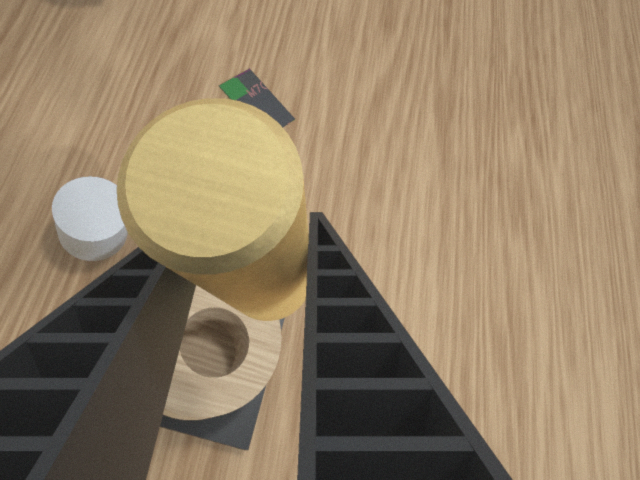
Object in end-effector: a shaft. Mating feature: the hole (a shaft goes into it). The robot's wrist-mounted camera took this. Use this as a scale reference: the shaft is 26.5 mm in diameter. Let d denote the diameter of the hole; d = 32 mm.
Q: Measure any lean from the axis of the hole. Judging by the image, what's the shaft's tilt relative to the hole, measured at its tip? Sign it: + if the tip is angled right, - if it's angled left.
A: 21°
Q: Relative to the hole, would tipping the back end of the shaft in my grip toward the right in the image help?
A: Yes
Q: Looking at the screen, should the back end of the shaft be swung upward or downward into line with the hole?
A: upward
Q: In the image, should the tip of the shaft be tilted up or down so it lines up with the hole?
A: down
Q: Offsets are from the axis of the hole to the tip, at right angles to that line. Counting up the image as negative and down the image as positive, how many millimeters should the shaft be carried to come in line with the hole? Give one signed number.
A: +4 mm
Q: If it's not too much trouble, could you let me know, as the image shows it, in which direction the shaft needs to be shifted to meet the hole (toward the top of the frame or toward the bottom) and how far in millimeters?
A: Toward the bottom of the frame, 4 mm
